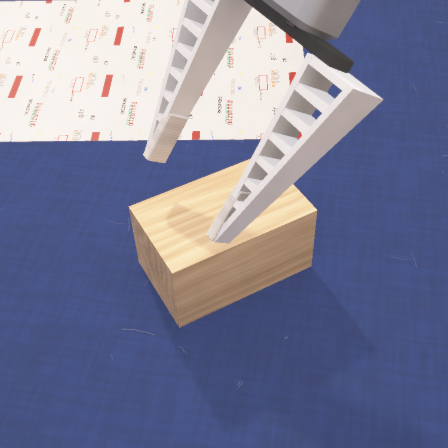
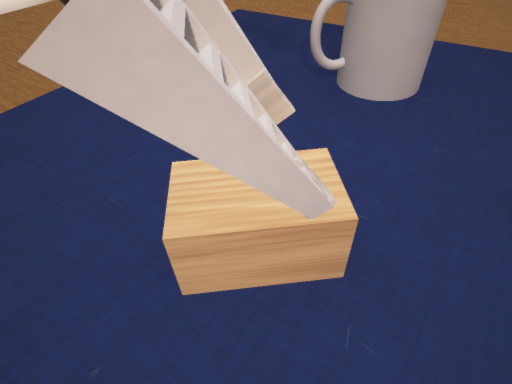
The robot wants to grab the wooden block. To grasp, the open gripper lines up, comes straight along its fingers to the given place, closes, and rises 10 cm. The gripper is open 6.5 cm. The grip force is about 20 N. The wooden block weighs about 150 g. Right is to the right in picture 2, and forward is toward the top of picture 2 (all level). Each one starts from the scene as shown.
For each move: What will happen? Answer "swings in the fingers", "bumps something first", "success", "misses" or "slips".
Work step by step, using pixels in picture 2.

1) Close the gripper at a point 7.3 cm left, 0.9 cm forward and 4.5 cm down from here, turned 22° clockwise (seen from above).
Open fingertips: (145, 252) and (192, 174)
Their height above the table: 2.3 cm
Way in: clear.
The fingers overlap it by 0.4 cm from their tips.
They meet a corner or a slope.
That's too steep for friction to hold.
Answer: slips

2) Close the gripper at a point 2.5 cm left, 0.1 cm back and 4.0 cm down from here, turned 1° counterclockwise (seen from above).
Open fingertips: (243, 176) and (260, 262)
Their height above the table: 2.8 cm
Way in: clear.
The fingers overlap it by 2.9 cm from their tips.
Width at the pads: 5.7 cm
Once gripped, the pads press on it head-on.
Weight: about 150 g
Center of mass: (257, 219)
The pads can hold that.
Answer: success

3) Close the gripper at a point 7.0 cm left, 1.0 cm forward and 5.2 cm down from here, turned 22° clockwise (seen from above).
Open fingertips: (154, 258) and (198, 180)
Their height above the table: 1.7 cm
Way in: clear.
The fingers overlap it by 1.1 cm from their tips.
They meet a corner or a slope.
That's too steep for friction to hold.
Answer: slips

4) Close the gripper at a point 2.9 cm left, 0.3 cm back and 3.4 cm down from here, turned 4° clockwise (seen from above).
Open fingertips: (241, 171) and (247, 258)
Their height above the table: 3.4 cm
Way in: clear.
The fingers overlap it by 2.2 cm from their tips.
Width at the pads: 5.6 cm
Once gripped, the pads press on it head-on.
Weight: about 150 g
Center of mass: (257, 219)
The pads can hold that.
Answer: success

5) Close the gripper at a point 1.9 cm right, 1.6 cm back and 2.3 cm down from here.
Open fingertips: (320, 168) and (363, 265)
Their height above the table: 4.5 cm
Way in: a finger hits the wooden block at (304, 165).
Answer: bumps something first

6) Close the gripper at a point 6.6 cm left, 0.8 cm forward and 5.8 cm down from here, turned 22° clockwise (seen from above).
Open fingertips: (163, 267) and (205, 188)
Their height above the table: 1.1 cm
Way in: clear.
The fingers overlap it by 1.9 cm from their tips.
They meet a corner or a slope.
That's too steep for friction to hold.
Answer: slips
